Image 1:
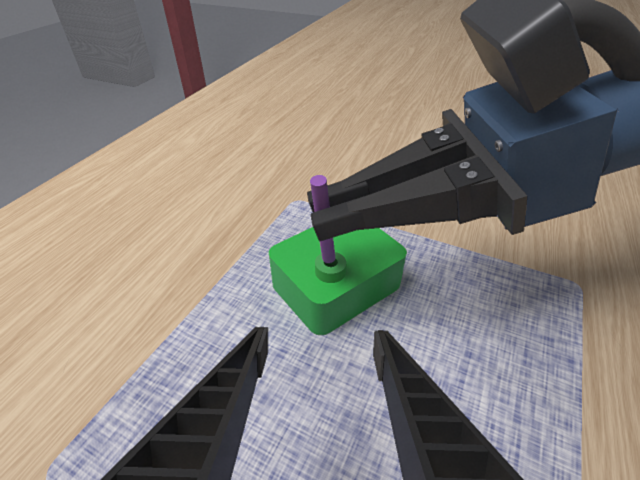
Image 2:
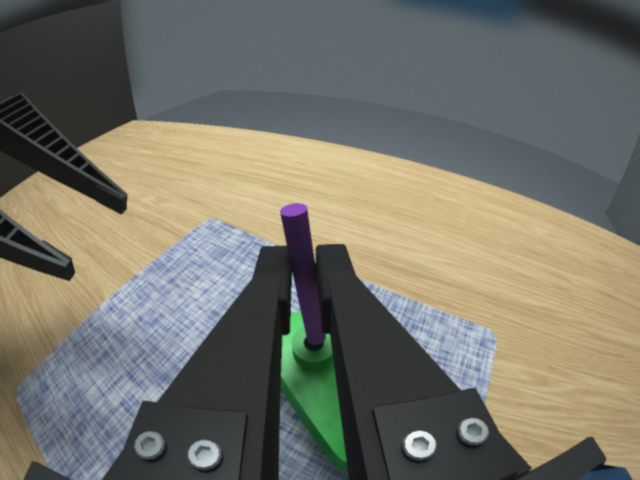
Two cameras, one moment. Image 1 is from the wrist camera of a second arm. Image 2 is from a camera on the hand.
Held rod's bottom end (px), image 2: [316, 337]
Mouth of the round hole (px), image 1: [330, 262]
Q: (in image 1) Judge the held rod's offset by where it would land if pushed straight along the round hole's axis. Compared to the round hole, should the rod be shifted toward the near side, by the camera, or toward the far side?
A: Toward the near side, 1.0 mm.
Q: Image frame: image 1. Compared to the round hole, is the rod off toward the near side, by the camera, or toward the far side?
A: Toward the far side, 1.0 mm.
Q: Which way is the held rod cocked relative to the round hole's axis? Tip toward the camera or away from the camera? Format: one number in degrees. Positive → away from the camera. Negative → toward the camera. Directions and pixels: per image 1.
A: 7
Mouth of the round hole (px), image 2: [313, 342]
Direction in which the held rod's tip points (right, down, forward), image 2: [0.10, 0.83, 0.55]
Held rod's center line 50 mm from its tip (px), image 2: [298, 239]
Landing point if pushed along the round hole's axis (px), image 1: [328, 260]
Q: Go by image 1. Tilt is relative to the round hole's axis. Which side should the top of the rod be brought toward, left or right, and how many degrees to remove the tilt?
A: Right, 6°
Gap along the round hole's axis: 2.9 mm
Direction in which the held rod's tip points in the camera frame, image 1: [0.11, 0.64, 0.76]
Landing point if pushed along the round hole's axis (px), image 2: [316, 340]
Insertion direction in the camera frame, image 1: [0.01, 0.73, 0.68]
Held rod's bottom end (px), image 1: [328, 257]
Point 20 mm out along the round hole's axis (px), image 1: [331, 237]
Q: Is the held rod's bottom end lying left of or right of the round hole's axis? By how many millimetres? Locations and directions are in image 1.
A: Left, 1.1 mm
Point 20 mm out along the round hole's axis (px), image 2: [313, 316]
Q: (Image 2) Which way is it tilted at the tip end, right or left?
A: right
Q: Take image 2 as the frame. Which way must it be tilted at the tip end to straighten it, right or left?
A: left
